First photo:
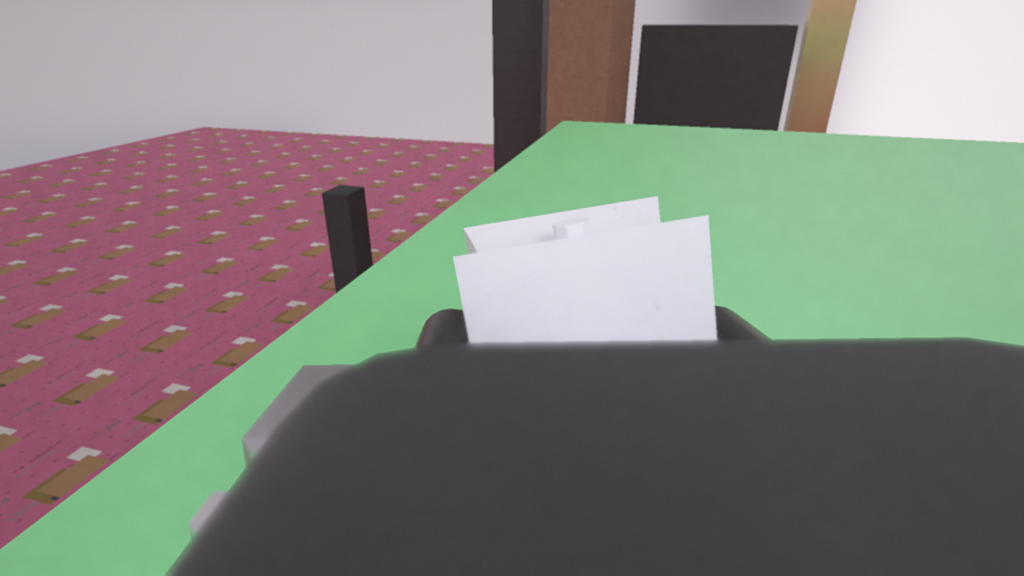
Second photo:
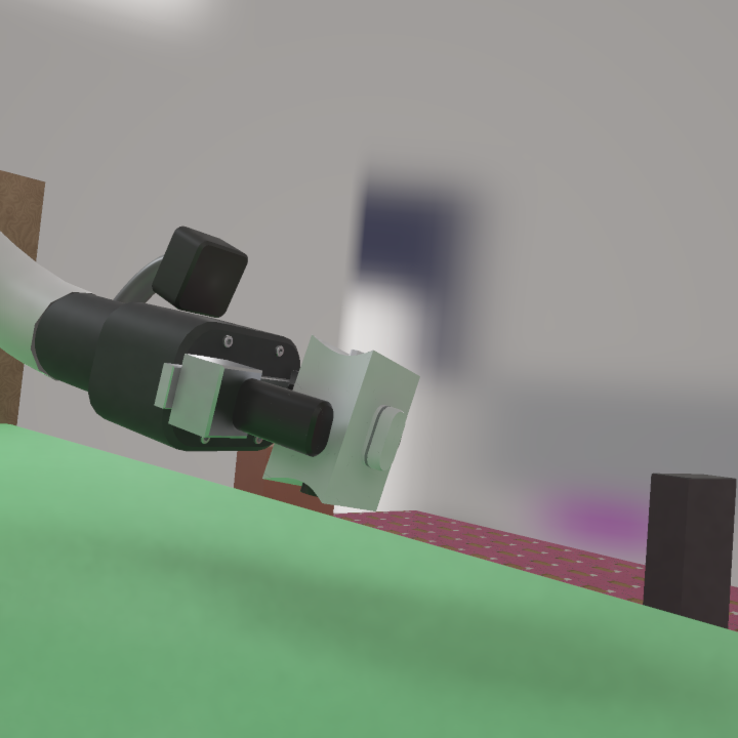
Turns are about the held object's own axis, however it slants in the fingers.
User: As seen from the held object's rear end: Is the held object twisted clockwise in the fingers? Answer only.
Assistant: no
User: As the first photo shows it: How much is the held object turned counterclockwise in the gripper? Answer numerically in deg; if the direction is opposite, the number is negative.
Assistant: +9.0
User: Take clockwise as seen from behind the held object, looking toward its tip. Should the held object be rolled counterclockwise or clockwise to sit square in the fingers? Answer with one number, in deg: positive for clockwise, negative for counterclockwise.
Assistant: +9.0
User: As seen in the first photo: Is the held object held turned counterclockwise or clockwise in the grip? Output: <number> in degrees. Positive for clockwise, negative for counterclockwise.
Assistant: -9.0
